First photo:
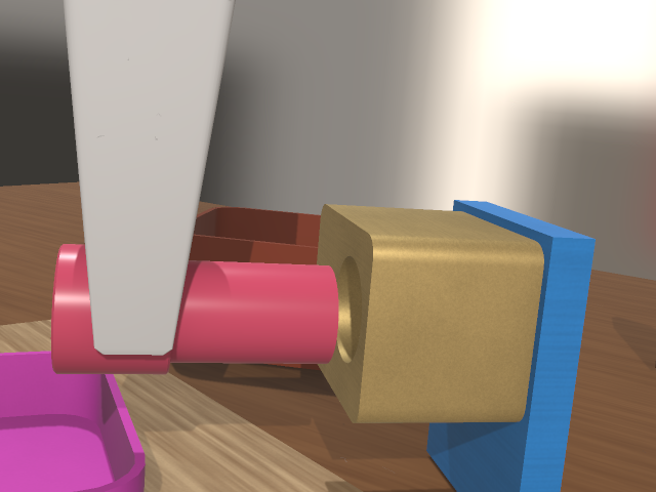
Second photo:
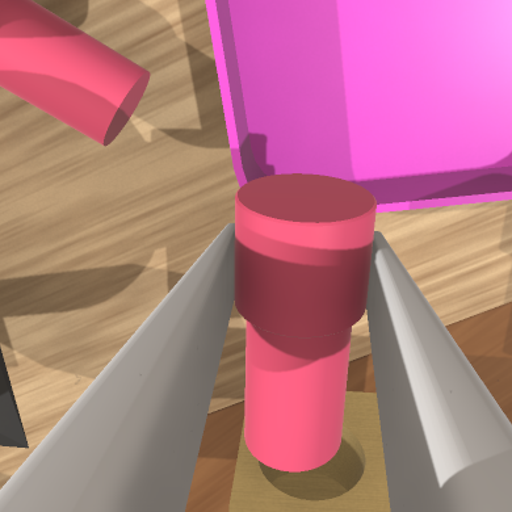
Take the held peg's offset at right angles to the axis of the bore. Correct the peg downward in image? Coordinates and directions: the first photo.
No
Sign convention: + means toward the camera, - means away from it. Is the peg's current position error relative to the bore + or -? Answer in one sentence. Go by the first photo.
The error is +.
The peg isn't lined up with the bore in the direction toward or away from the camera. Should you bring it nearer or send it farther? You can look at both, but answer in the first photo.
Farther
